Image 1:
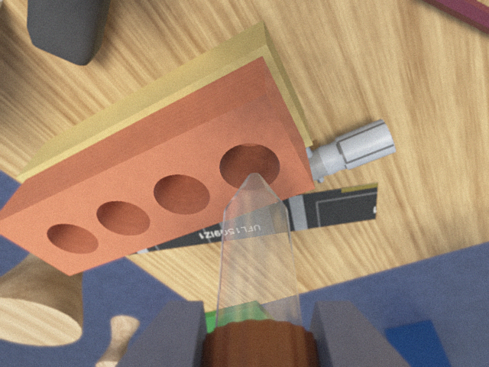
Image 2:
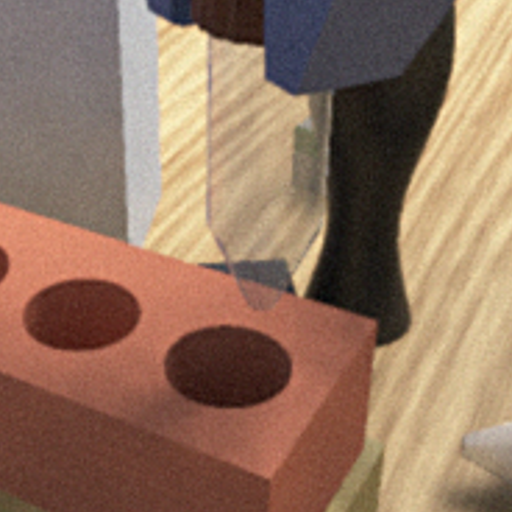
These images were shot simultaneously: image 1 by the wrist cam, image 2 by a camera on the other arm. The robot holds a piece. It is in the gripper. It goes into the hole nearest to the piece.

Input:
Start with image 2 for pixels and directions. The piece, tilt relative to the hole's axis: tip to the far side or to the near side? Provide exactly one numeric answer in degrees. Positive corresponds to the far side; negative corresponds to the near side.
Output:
0.0
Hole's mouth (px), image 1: (249, 168)
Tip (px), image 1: (254, 178)
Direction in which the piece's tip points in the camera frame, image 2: [0.06, 0.83, 0.55]
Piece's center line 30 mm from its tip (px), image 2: (267, 132)
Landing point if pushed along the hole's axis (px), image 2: (259, 357)
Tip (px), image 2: (261, 302)
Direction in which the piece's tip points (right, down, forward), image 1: [0.00, -0.67, 0.74]
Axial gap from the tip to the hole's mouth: 11.1 mm
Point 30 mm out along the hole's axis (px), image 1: (250, 239)
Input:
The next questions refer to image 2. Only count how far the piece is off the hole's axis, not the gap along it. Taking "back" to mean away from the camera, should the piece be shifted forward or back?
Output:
forward
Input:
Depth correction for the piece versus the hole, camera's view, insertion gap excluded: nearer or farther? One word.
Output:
nearer
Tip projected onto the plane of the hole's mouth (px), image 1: (253, 155)
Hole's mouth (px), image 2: (227, 365)
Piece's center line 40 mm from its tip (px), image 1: (258, 305)
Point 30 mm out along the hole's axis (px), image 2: (230, 206)
